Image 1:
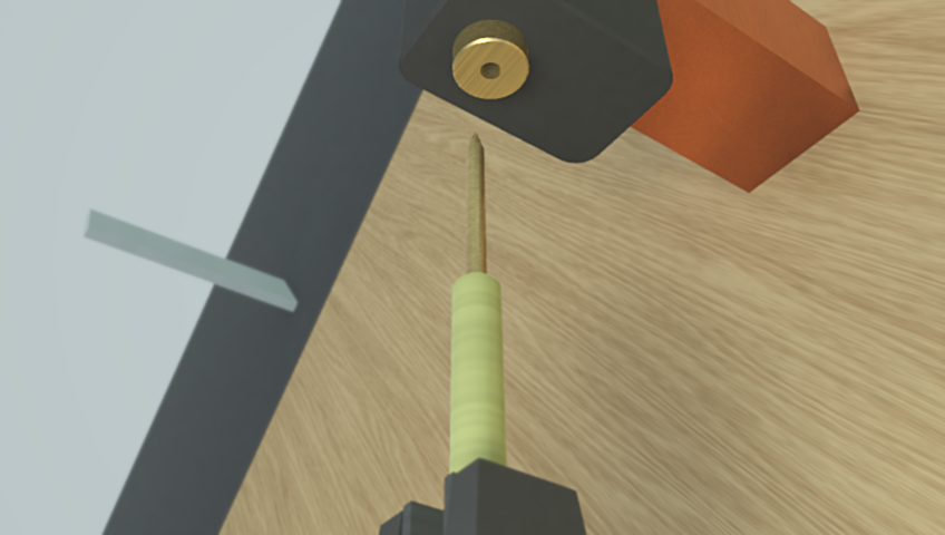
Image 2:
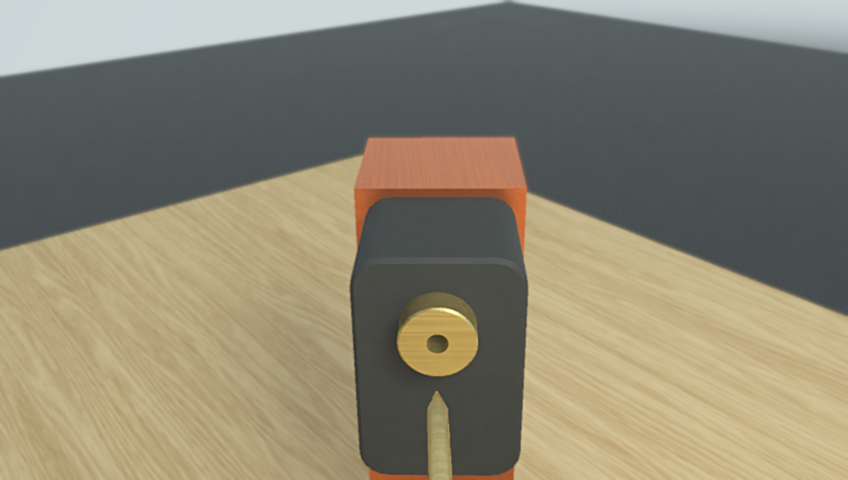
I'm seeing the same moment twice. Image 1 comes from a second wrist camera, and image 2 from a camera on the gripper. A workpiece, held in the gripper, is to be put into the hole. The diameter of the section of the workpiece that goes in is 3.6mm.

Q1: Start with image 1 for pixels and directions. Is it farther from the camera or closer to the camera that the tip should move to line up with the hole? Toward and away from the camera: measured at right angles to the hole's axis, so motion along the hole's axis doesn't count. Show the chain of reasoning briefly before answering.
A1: Image 1: tip at (475, 132), hole at (490, 70)
Image 2: tip at (436, 392), hole at (437, 344)
Let g be the gap along the axis, d the offset away from image 1's camera, and s the offset to the right in image 1
s ≈ -3.4 mm
In image 1 it looks 12.1 mm out along the axis: 0.63 g + 0.78 d + 0.01 s = 12.1
In image 2 it looks 0.1 mm across the axis (right is positive): -0.81 d + 0.59 s = 0.1
Solving: g = 22.5 mm, d = -2.6 mm
Answer: farther
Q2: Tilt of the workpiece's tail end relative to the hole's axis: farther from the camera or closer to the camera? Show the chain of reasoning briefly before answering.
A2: Tip at (475, 132)
50 mm back along its center line: (477, 333)
If it were straight, that would be at (474, 340)
The difference has a component of 7.1 px closer to the camera
At about 3.39 px/mm, that's 7.1 / 3.39 = 2.1 mm
Its tail end leans asin(2.1 / 50) = 2° that way, so its tip points farther from the camera
Answer: closer
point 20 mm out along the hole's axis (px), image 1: (491, 133)
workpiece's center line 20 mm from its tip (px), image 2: (440, 468)
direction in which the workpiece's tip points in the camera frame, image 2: [-0.01, -0.40, 0.91]
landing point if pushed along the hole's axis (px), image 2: (438, 326)
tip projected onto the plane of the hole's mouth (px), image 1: (475, 61)
